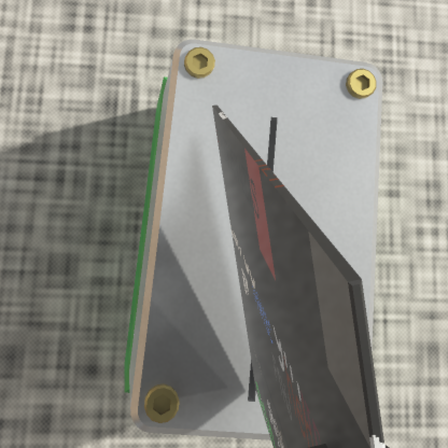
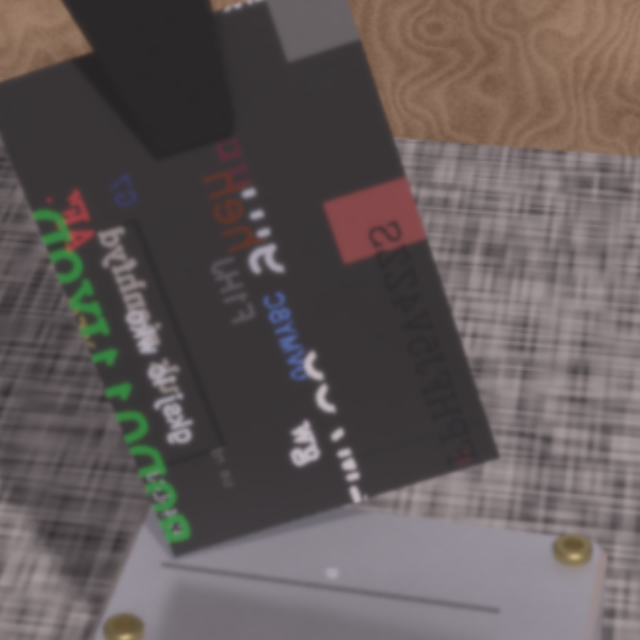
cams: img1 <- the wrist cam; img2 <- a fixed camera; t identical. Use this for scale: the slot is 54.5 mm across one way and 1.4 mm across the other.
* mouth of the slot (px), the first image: (263, 252)
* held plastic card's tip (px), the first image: (236, 249)
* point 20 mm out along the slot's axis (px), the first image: (285, 253)
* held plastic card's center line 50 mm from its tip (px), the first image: (294, 392)
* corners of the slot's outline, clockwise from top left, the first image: (270, 121), (277, 121), (255, 396), (248, 396)
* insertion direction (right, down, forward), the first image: [-0.16, 0.25, 0.96]
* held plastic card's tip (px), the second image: (336, 507)
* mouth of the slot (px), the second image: (327, 587)
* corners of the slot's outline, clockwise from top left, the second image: (167, 562), (494, 607), (492, 612), (164, 567)
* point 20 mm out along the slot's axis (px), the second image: (329, 484)
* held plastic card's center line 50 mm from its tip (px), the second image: (237, 241)
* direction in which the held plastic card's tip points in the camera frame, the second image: [0.31, 0.83, 0.46]
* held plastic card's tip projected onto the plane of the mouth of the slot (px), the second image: (335, 560)
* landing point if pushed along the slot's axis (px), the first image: (228, 249)
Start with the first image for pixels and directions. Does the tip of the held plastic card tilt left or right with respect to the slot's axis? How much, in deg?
right, 0.7 degrees
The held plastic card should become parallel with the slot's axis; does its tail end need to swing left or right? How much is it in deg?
right, 0.7 degrees
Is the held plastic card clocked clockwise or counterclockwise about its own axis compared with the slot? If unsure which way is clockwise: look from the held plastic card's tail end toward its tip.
counterclockwise
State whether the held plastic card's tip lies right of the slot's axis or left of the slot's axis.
left
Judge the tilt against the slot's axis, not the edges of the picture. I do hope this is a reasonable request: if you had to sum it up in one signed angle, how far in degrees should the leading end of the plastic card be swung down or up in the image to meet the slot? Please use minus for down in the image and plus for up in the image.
-18.1°
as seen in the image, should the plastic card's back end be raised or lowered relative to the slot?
it should be raised.
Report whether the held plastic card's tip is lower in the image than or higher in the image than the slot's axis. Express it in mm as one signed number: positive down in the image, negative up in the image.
-0.5
